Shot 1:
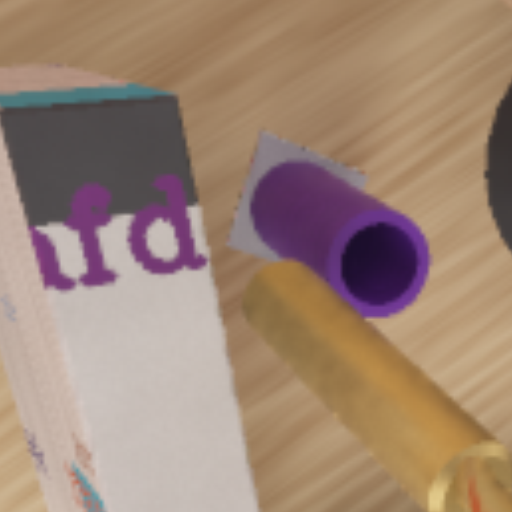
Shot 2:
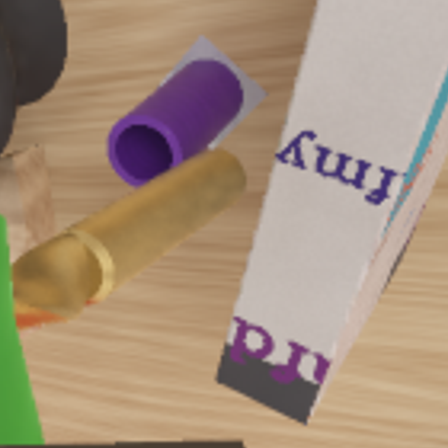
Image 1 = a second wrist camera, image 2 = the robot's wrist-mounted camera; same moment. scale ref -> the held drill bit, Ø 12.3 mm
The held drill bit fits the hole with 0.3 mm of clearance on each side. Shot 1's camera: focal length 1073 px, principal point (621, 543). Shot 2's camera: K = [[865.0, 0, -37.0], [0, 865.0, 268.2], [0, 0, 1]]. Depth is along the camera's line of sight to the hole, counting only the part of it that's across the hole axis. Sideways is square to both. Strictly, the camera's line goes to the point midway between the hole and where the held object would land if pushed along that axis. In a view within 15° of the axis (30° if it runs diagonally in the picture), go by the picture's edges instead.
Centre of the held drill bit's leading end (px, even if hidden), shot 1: (279, 296)
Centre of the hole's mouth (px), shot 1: (380, 264)
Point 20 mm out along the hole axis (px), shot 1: (439, 304)
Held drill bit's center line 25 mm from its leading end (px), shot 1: (361, 377)
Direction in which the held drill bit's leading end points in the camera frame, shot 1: [-0.61, -0.56, 0.56]
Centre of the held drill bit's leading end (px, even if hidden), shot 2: (218, 177)
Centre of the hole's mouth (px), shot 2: (143, 153)
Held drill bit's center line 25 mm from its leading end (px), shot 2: (160, 214)
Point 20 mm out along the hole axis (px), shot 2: (98, 195)
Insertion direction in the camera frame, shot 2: [0.57, -0.49, 0.66]
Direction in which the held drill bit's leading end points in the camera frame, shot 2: [0.61, -0.34, 0.71]
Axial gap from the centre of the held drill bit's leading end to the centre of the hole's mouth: 1.9 mm
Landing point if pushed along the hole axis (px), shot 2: (221, 173)
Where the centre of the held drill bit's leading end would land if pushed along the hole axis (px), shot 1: (275, 292)
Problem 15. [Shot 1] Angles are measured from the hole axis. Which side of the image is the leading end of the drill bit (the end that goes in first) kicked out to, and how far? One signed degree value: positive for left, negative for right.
4°
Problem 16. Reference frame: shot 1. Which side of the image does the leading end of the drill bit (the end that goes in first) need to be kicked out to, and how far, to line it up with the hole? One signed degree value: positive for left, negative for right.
-4°
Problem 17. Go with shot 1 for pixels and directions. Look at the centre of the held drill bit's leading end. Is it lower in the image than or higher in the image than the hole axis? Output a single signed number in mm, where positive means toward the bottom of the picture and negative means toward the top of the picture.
0.9
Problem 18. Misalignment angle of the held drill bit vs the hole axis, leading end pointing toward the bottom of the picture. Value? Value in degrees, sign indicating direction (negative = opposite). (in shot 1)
-9
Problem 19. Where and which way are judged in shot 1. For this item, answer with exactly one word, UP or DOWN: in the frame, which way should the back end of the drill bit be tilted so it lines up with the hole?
UP
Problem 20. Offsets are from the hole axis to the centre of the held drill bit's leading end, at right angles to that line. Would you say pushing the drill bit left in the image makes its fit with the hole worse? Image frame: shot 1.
Yes
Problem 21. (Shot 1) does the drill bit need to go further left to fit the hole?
no
